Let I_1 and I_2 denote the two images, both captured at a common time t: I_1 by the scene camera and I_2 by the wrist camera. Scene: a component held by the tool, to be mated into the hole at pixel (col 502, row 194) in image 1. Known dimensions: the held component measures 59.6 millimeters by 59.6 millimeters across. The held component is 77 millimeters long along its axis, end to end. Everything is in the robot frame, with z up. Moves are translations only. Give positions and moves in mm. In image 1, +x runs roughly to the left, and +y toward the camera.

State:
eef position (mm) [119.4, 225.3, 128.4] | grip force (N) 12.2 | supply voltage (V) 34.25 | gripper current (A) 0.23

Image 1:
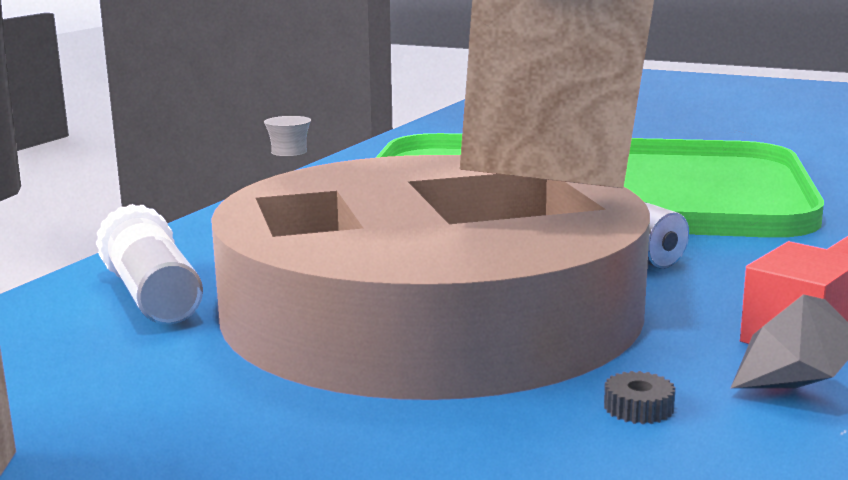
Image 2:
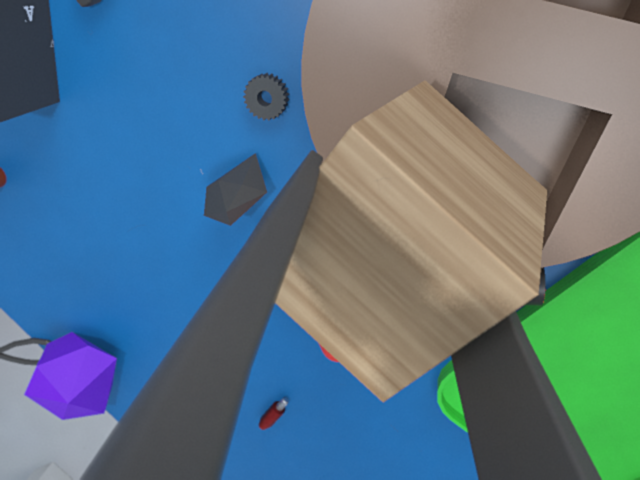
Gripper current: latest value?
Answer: 0.23 A
